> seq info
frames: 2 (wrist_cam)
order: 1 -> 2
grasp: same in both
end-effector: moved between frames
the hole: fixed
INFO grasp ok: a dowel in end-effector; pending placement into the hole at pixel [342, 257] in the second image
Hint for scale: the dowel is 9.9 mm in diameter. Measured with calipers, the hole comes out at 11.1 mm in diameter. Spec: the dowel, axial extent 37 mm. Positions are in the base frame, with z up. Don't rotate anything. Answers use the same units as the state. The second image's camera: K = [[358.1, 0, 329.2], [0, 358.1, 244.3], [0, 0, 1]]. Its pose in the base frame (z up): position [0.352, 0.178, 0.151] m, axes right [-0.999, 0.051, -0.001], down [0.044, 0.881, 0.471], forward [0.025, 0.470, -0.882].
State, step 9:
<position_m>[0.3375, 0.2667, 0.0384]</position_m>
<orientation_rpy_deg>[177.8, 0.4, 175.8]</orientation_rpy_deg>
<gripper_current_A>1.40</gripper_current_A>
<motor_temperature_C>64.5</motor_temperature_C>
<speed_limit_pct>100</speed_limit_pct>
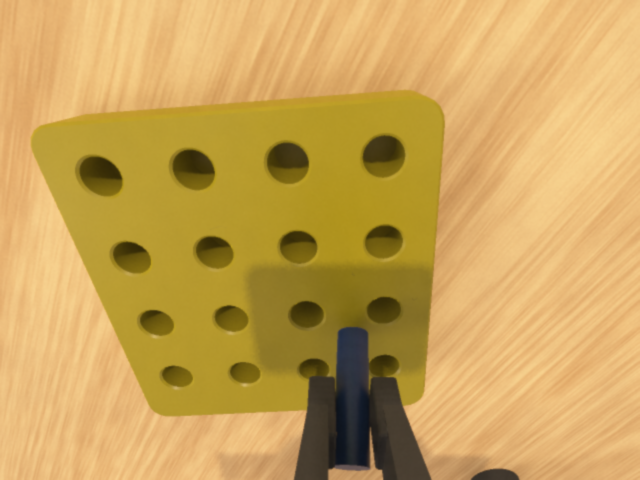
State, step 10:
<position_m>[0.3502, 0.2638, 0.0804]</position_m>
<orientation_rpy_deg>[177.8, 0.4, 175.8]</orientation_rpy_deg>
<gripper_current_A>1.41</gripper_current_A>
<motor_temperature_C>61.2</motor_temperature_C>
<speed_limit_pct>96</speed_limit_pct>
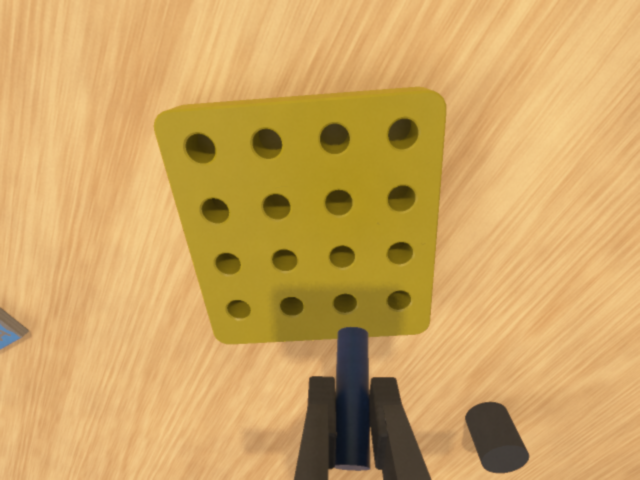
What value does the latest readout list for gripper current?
1.41 A
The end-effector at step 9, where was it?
[0.3375, 0.2667, 0.0384]
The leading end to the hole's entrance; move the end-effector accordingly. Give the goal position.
[0.3522, 0.2621, 0.0345]
